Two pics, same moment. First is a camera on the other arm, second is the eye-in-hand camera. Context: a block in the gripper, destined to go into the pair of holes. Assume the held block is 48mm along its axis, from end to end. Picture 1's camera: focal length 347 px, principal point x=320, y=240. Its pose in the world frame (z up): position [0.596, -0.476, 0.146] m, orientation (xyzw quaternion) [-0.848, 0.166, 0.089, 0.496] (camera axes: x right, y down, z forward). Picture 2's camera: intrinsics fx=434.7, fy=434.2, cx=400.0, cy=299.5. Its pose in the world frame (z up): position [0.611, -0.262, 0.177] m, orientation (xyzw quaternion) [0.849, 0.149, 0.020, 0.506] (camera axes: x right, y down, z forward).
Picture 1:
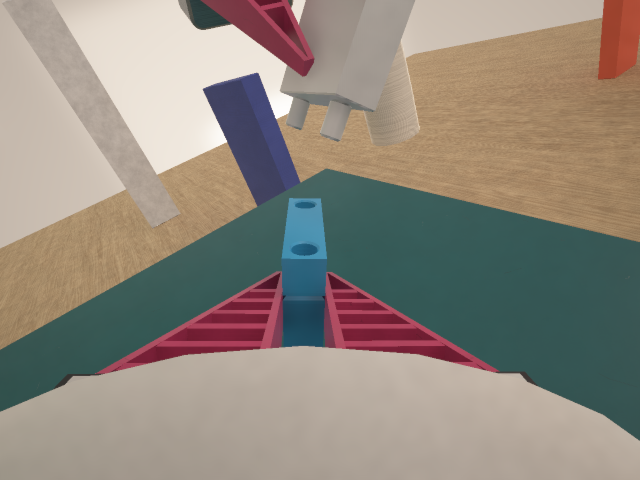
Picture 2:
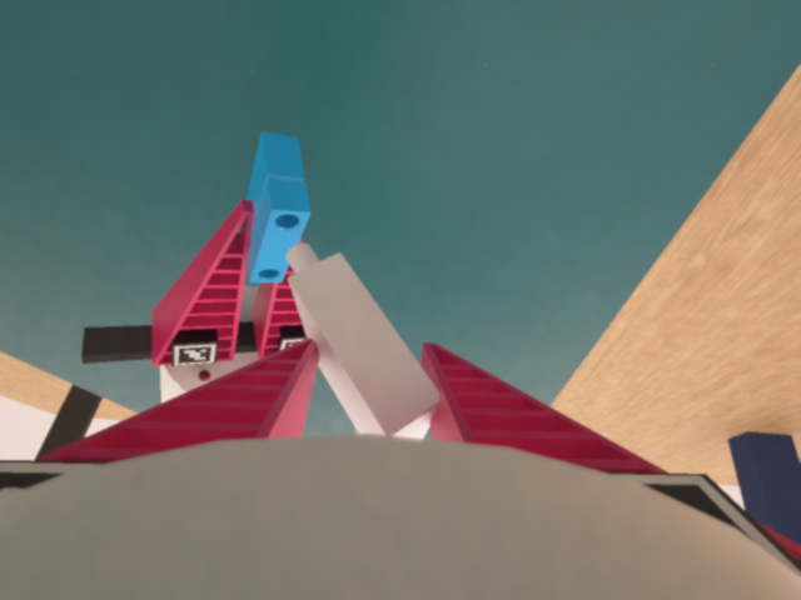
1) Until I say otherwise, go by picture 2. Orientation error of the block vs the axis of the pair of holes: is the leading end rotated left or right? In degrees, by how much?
left, 20 deg

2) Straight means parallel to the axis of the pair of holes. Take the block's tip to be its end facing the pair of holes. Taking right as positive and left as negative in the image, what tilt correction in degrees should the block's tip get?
20°
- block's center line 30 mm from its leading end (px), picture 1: x=341, y=30

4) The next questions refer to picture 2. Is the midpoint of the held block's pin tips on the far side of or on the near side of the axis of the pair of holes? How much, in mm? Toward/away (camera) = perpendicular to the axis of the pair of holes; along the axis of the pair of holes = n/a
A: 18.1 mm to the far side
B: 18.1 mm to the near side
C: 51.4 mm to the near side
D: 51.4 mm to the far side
B

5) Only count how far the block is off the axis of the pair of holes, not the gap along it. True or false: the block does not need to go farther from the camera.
False

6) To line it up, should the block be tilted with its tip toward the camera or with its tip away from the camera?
Tilt it 5° with its tip toward the camera.

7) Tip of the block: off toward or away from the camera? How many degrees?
Away, 5°
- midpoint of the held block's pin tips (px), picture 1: x=309, y=132

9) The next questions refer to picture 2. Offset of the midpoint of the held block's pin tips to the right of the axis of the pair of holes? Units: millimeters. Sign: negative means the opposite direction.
6.5

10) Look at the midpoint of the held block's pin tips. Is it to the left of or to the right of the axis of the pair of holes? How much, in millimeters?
right, 6.5 mm
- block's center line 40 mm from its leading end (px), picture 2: x=387, y=411
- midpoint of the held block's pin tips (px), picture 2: x=305, y=284
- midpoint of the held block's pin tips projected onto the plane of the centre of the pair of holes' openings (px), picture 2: x=294, y=214
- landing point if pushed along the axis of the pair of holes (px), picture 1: x=308, y=200
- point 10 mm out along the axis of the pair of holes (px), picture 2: x=281, y=278
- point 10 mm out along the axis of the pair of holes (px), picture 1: x=305, y=190

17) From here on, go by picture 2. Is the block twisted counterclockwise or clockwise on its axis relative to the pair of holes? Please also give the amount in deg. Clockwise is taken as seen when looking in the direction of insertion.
counterclockwise, 20 deg

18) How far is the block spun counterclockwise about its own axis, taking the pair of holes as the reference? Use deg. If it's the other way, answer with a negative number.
20
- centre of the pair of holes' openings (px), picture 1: x=304, y=223
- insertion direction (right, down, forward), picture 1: [-0.03, 0.89, 0.46]
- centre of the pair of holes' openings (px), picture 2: x=277, y=251

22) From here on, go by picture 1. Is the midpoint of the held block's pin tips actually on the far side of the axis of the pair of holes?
yes

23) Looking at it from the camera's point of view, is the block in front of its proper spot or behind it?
behind

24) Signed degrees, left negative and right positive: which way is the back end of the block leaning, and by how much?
+18°

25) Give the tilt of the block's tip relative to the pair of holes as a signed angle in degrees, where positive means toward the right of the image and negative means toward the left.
-18°
